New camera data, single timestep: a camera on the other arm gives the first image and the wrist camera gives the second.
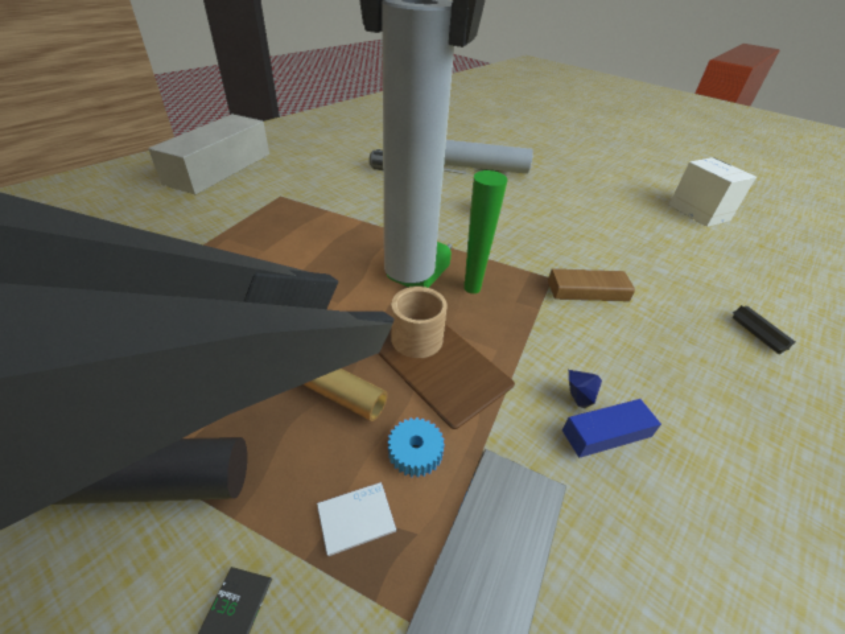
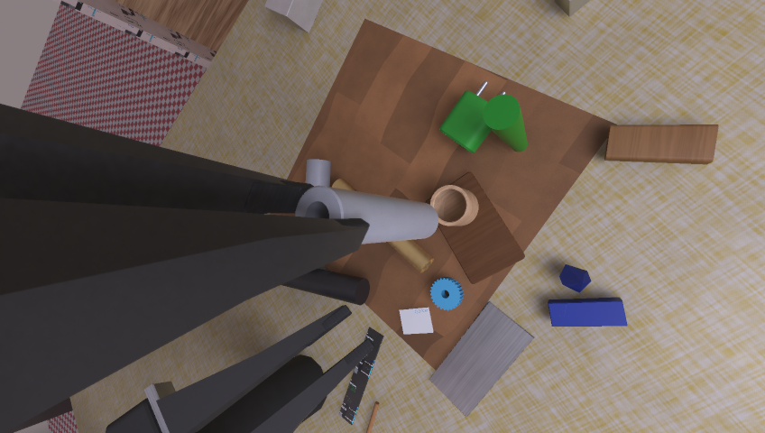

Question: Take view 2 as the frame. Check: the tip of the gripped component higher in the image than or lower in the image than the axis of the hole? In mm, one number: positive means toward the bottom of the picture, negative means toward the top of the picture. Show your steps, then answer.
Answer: Leading end at (421, 220), hole at (449, 205)
Gap along the axis ≈ 39.1 mm
Pushed straight in, it lands at (438, 221)
Its miss has a component of 16.8 px toward the bottom of the picture
Scale that way ≈ 1.18 px/mm
Offset = 16.8 / 1.18 = 14.2 mm
Answer: 14.2
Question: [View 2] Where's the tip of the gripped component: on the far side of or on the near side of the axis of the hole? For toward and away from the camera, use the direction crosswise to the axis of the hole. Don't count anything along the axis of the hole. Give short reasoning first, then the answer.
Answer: View 2: leading end at (421, 220), hole at (449, 205)
View 1: leading end at (409, 266), hole at (419, 304)
Let g be the gap along the axis, d the offset away from view 2's camera, and s the offset downward in view 2
s ≈ 14.3 mm
In view 2 it looks 18.3 mm out along the axis: 0.31 g + 0.95 d - 0.08 s = 18.3
In view 1 it looks 19.7 mm out along the axis: 0.75 g - 0.05 d - 0.66 s = 19.7
Solving: g = 39.4 mm, d = 7.6 mm
Answer: far side
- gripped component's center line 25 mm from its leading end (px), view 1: (411, 226)
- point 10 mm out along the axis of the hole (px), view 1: (420, 291)
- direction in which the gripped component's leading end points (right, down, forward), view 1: [-0.05, 0.74, 0.67]
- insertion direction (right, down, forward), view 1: [-0.05, 0.74, 0.67]
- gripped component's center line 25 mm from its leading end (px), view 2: (407, 220)
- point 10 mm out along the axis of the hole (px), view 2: (445, 204)
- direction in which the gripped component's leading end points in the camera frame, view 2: [0.48, 0.03, 0.88]
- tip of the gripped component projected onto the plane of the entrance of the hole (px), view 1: (407, 319)
